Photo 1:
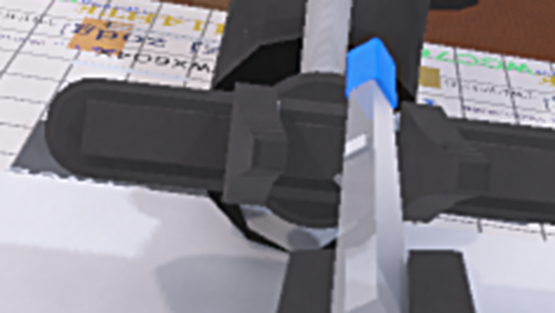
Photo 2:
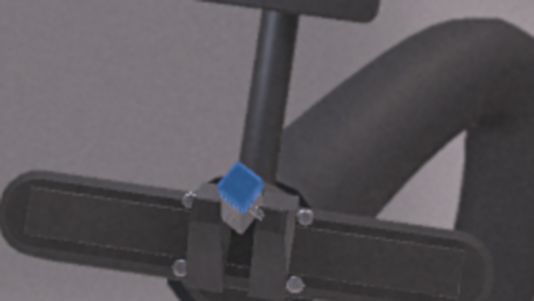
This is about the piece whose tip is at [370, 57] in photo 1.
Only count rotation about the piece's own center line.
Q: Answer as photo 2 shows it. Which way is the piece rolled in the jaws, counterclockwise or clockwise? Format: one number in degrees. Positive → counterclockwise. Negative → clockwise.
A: -30
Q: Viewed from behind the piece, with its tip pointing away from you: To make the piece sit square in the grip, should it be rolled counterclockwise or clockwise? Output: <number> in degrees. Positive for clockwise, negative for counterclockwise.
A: +30
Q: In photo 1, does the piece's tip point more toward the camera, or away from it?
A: away
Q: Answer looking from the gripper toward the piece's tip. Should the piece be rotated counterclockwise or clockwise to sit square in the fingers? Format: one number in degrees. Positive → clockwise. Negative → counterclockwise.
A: +30
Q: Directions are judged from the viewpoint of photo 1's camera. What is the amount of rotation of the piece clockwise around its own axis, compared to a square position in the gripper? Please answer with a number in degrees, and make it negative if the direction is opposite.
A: -30
